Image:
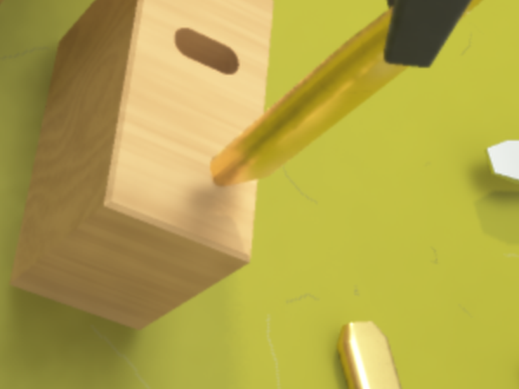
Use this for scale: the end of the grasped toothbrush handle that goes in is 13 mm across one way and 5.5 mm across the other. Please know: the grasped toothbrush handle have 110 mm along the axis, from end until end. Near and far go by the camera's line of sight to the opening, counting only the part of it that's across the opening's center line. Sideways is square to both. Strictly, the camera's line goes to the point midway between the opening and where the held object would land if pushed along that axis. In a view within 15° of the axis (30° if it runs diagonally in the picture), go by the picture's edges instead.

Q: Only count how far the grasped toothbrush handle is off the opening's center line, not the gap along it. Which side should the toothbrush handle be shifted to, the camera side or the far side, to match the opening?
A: The far side, 19 mm.

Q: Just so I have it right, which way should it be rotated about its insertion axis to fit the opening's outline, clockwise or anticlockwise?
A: Clockwise

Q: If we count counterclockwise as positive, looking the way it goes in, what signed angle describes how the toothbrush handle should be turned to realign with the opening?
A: -31°

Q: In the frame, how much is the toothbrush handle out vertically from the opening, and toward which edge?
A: 19 mm, toward the bottom edge

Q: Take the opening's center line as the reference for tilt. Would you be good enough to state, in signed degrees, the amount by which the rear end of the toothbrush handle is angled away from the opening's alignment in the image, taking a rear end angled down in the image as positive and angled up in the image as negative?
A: -2°

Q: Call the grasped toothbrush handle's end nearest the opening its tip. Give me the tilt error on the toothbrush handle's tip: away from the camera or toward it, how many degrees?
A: Away from the camera, 3°

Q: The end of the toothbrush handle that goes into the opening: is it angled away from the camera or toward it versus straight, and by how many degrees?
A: Away from the camera, 3°

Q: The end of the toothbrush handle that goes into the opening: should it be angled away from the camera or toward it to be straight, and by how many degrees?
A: Toward the camera, 3°
